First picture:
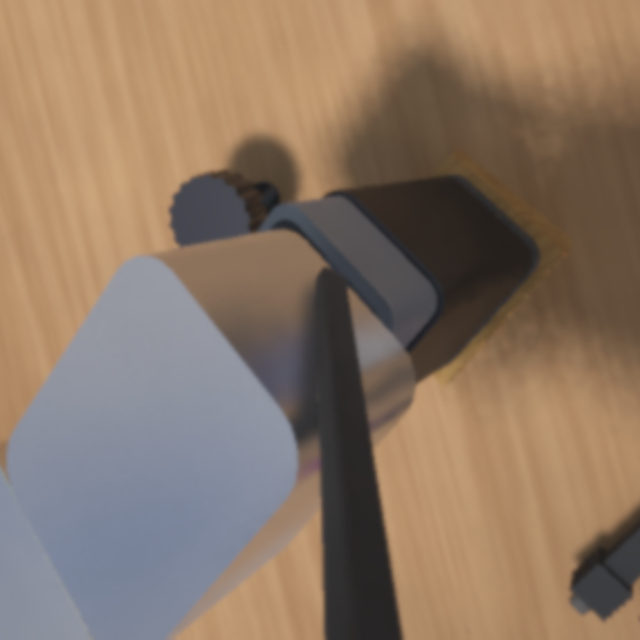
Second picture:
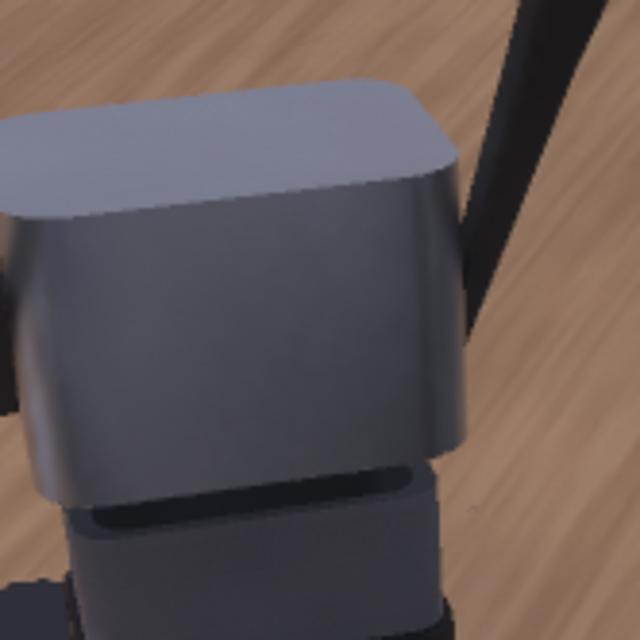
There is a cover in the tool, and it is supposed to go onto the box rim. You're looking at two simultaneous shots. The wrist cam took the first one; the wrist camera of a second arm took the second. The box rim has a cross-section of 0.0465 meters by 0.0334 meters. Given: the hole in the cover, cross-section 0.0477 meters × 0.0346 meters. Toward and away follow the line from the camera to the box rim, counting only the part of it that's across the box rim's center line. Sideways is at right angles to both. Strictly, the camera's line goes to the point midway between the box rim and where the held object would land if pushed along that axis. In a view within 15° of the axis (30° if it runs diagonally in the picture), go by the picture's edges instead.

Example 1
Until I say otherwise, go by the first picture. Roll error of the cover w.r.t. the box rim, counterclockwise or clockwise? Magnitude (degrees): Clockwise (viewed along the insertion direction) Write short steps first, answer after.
Across its leading end, its midline runs from [208, 310] to [344, 482]
Matched to the box rim, that would run from [208, 310] to [344, 482]
So it's rolled about 0°
So: 0°

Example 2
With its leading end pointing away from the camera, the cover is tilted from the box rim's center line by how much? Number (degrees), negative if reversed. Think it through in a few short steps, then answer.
If it were straight, the cover would be seen about 40° from end-on
It's seen about 40° from end-on
Its rear end leans 40 - 40 = 0°
So: 0

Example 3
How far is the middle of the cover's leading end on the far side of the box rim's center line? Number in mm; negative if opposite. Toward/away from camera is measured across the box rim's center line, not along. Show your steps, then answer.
The first picture: leading end at [271, 390], box rim at [276, 336]
The second picture: leading end at [237, 418], box rim at [241, 461]
Let g be the gap along the axis, d the offset away from the first picture's camera, and s the offset downward in the first picture
s ≈ 8.6 mm
In the first picture it looks 4.0 mm out along the axis: 0.61 g + 0.79 d - 0.04 s = 4.0
In the second picture it looks 5.4 mm out along the axis: 0.9 g + 0.11 d - 0.41 s = 5.4
Solving: g = 10.2 mm, d = -2.4 mm
So: -2.4
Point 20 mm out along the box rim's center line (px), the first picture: [210, 362]
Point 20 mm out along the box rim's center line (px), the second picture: [227, 316]
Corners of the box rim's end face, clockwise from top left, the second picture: [50, 433], [387, 388], [446, 491], [75, 545]
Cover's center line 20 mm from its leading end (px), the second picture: [223, 264]
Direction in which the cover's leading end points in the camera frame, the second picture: [0.04, 0.85, 0.53]
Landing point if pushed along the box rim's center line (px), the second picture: [244, 492]
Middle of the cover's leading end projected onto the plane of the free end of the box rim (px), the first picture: [302, 375]
